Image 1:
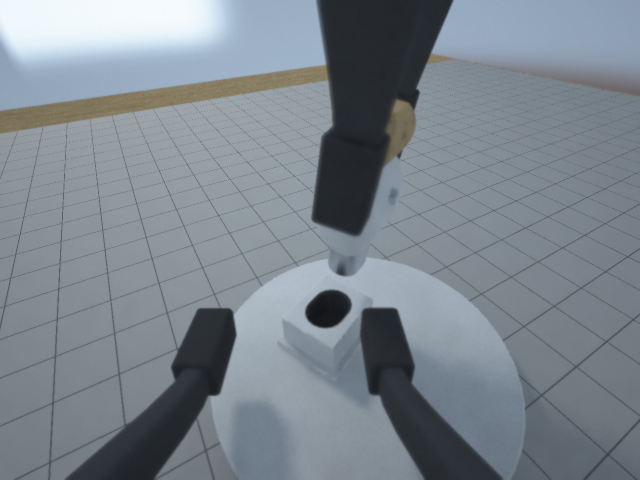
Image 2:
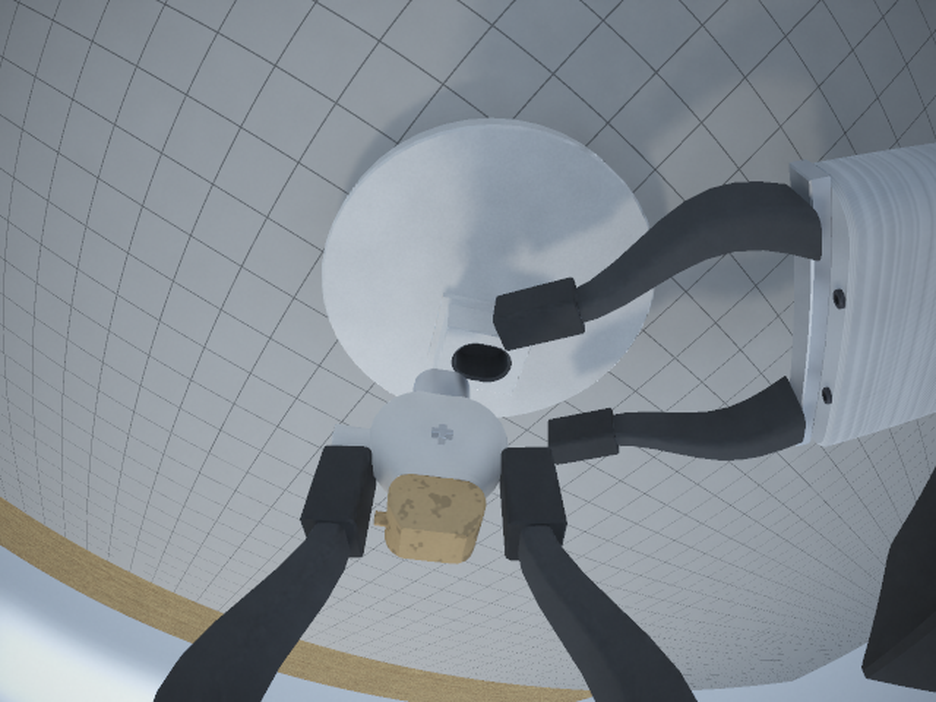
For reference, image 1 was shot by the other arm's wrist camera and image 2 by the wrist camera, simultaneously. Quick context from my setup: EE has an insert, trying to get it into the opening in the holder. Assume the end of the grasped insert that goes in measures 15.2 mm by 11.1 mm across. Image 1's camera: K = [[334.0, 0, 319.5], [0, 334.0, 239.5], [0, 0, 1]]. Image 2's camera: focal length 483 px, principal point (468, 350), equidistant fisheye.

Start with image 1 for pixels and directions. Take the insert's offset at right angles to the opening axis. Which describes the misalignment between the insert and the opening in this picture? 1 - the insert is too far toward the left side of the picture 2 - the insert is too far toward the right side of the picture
2

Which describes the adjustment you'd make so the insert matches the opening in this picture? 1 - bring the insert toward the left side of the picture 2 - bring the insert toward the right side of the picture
1

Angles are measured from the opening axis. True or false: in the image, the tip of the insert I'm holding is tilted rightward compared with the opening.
False

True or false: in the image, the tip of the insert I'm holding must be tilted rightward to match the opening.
True

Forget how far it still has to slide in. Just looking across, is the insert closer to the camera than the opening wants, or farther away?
farther away

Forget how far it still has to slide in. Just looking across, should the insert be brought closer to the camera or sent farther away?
closer

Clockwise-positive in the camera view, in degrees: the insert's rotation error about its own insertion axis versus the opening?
-5°

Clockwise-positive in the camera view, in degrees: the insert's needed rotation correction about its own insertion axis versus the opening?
5°

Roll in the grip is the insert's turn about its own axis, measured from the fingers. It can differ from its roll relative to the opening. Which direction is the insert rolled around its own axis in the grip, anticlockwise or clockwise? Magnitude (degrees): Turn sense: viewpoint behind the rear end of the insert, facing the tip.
Clockwise, 9°

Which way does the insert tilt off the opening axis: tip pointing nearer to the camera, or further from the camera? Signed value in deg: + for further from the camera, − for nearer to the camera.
2

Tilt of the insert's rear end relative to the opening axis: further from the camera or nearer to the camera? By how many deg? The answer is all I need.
Nearer, 2°
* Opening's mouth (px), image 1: (328, 307)
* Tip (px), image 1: (346, 262)
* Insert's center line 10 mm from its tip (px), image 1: (351, 240)
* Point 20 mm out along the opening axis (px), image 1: (328, 265)
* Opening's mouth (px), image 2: (481, 363)
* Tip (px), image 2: (442, 386)
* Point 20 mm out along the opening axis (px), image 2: (484, 411)
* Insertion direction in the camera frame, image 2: [-0.02, -0.61, 0.79]
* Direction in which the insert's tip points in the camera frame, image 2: [-0.01, -0.49, 0.87]
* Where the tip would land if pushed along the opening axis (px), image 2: (443, 357)
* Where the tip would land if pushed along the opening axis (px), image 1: (345, 287)
